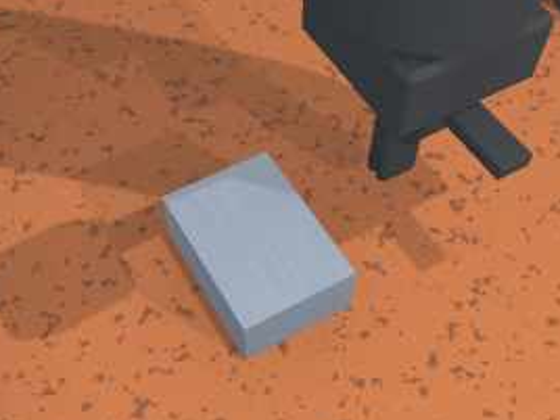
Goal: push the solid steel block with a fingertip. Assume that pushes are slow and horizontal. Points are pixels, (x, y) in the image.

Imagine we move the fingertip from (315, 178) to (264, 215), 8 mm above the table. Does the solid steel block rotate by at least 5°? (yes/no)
yes
